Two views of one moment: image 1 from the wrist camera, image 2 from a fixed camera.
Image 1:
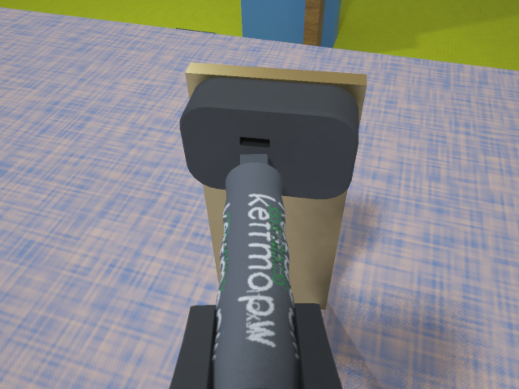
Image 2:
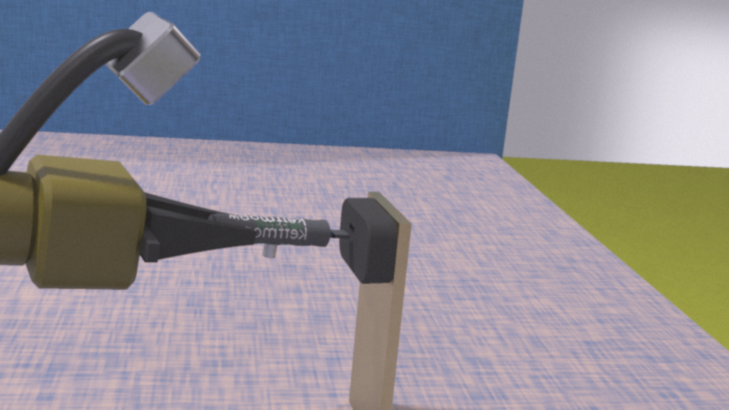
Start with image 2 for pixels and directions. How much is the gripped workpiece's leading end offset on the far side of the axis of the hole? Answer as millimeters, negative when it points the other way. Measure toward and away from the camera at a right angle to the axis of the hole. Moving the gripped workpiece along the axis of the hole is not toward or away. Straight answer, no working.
1.3
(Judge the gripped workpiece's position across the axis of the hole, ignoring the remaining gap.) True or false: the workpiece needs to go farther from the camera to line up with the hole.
False
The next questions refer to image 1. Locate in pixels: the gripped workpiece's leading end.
(253, 156)
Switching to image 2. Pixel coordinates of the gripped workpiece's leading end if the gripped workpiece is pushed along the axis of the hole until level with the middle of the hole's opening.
(351, 234)
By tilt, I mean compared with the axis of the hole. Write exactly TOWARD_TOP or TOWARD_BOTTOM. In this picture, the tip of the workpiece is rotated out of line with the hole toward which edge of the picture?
TOWARD_BOTTOM
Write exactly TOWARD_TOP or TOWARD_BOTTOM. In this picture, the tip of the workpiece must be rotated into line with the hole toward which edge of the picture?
TOWARD_TOP
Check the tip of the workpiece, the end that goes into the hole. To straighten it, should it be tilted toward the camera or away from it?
Toward the camera
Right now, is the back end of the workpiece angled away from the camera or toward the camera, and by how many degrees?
Toward the camera, 12 degrees
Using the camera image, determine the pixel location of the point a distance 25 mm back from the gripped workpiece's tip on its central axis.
(310, 232)
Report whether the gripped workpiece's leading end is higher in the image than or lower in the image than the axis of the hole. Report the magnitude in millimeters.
lower, 4.0 mm
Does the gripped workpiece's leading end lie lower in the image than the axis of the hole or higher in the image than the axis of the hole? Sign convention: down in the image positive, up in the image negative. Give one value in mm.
4.0
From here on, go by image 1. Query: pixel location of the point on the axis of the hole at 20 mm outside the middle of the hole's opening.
(244, 180)
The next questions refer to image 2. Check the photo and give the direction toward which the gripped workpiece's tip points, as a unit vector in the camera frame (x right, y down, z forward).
[0.87, 0.06, 0.49]
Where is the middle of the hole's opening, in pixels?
(351, 228)
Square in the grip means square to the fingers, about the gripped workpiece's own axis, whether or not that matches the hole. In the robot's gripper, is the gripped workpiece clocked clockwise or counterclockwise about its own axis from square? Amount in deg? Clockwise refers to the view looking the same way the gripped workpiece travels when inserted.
0°
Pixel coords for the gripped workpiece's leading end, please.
(346, 234)
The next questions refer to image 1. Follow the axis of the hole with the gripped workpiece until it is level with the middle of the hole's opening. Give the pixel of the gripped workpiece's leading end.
(255, 151)
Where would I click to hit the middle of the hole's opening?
(254, 142)
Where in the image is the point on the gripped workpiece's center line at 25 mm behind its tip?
(254, 201)
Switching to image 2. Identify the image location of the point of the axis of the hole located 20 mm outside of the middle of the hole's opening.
(321, 228)
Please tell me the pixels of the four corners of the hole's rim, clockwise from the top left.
(349, 222), (354, 228), (354, 233), (349, 228)
